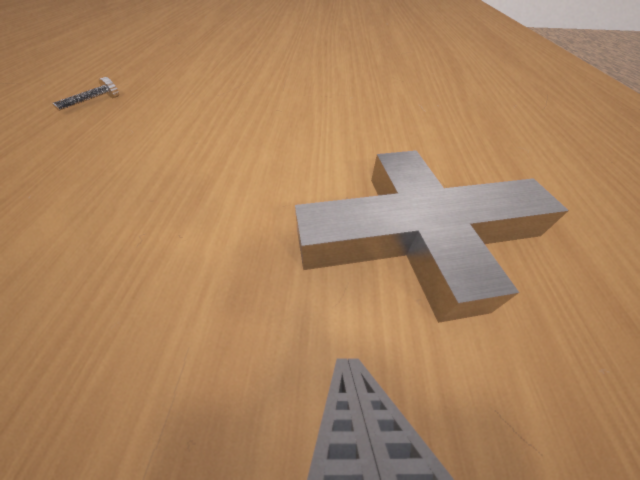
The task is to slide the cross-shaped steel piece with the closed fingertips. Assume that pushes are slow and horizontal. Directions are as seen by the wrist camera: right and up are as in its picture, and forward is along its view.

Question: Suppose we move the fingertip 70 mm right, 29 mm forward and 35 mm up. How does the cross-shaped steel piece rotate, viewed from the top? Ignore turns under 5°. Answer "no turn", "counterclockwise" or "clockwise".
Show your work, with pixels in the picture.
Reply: The push goes from [347, 365] to [506, 250].
In the picture, it goes mostly right.
The center of mass is at [425, 221].
The push's line passes below the center of mass.
Pushing right, below the center of mass, turns it counterclockwise.
Answer: counterclockwise
